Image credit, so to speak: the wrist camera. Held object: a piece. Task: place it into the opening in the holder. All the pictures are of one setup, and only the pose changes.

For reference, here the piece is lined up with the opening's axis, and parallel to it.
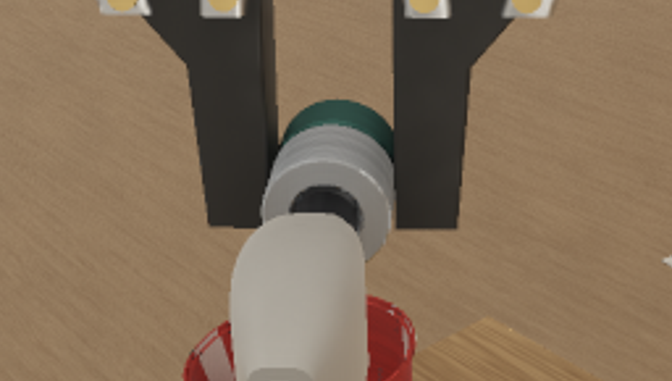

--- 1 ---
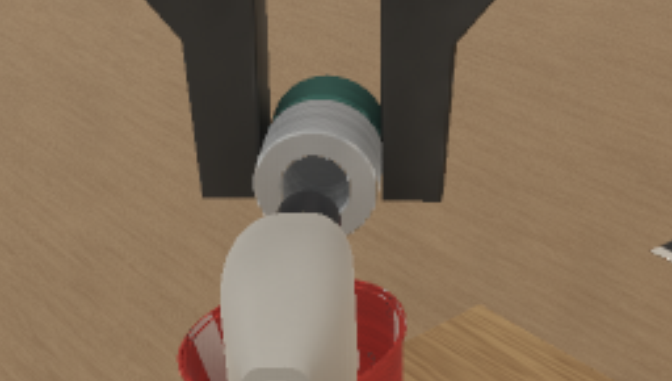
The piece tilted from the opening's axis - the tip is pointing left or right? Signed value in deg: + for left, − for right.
2

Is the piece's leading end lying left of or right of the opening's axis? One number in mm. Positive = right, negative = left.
0

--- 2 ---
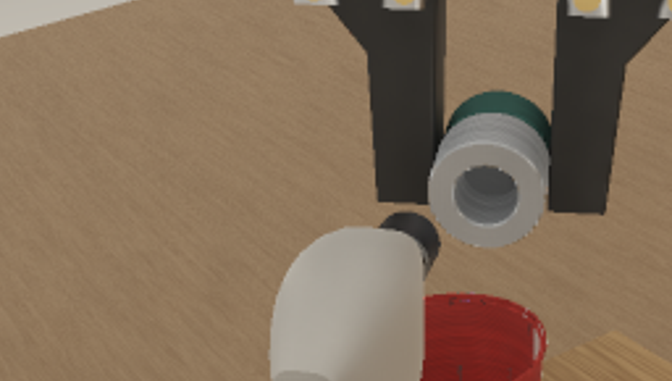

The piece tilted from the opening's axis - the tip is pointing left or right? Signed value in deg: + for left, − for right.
-6

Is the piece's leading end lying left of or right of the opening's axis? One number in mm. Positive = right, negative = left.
-10

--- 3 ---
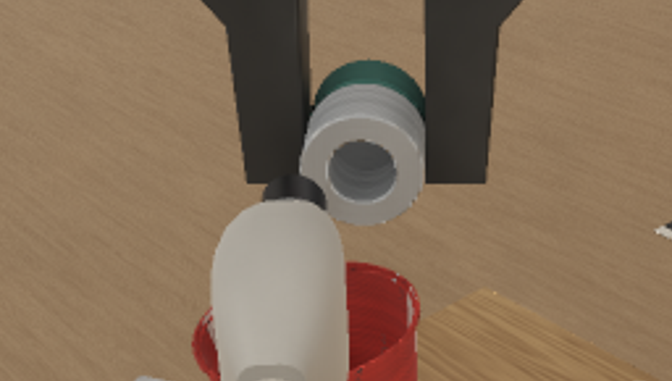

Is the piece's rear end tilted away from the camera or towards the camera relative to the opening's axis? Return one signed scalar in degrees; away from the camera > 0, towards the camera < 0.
1

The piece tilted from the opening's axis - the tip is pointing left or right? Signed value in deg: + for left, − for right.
4

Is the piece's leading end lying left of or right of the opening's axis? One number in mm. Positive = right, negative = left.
-9

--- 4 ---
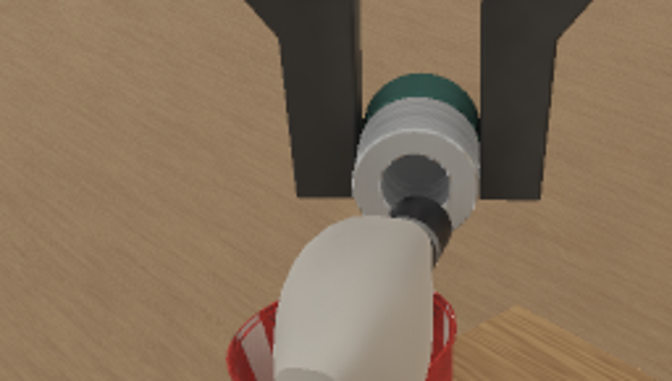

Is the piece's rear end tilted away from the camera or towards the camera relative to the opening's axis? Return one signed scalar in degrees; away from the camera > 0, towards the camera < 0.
2

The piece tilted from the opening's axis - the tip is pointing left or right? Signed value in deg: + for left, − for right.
-13

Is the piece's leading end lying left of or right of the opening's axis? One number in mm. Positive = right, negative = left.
2

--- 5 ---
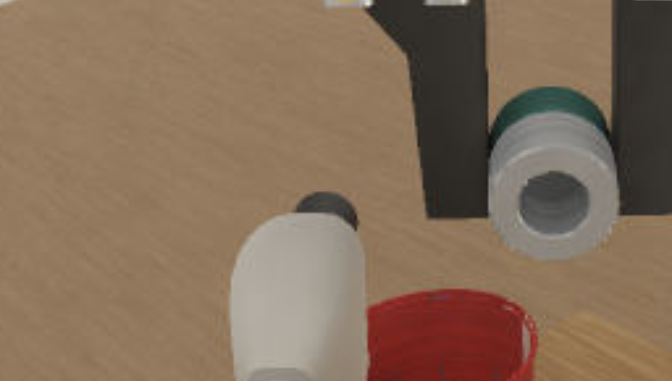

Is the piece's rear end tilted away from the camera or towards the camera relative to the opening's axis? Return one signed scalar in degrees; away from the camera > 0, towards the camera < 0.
0

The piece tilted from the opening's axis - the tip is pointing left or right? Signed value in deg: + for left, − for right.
0

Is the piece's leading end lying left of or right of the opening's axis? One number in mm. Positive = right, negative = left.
-34
